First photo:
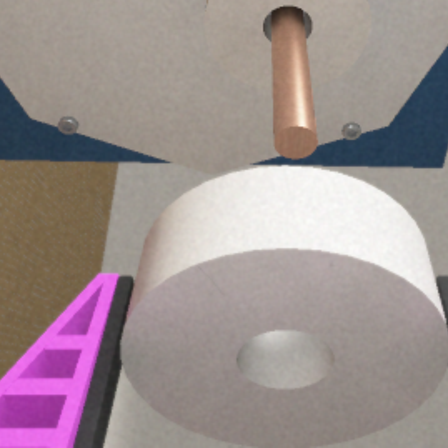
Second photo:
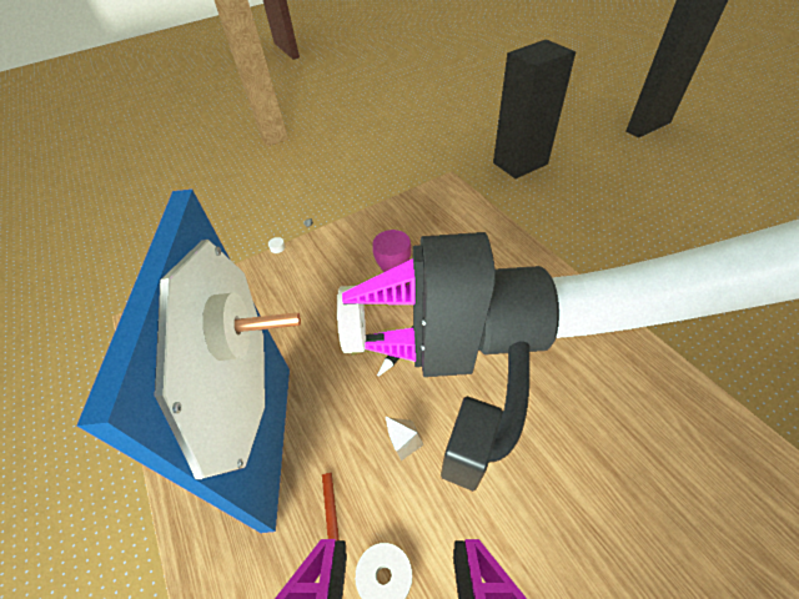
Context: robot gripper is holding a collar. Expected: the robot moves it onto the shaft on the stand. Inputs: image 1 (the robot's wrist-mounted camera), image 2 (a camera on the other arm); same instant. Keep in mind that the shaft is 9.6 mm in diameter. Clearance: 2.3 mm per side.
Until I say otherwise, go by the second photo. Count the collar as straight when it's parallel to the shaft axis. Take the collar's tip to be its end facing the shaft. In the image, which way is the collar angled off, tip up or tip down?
Tip up
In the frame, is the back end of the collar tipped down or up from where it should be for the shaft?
down
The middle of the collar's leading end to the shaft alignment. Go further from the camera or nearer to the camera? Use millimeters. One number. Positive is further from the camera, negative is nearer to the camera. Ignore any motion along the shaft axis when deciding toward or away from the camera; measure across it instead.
-1.7
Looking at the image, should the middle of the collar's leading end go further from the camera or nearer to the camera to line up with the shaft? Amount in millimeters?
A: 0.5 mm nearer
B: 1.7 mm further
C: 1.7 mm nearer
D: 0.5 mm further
C
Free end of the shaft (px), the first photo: (295, 142)
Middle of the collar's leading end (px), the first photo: (284, 271)
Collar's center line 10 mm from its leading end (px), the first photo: (285, 331)
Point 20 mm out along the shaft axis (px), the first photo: (301, 222)
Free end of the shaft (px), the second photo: (299, 319)
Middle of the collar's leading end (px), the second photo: (342, 319)
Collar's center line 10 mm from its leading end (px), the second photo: (356, 318)
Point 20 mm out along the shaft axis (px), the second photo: (326, 316)
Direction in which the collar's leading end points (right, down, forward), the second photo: [-1.00, 0.07, 0.01]
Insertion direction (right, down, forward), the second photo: [-0.99, 0.11, 0.01]
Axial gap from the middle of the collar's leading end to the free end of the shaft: 31.1 mm
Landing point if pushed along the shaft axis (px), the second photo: (300, 324)
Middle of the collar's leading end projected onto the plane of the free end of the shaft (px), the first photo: (279, 135)
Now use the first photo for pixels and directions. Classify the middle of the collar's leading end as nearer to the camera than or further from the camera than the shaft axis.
Nearer
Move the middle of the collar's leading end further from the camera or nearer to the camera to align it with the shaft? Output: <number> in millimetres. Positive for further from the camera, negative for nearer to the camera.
2.3
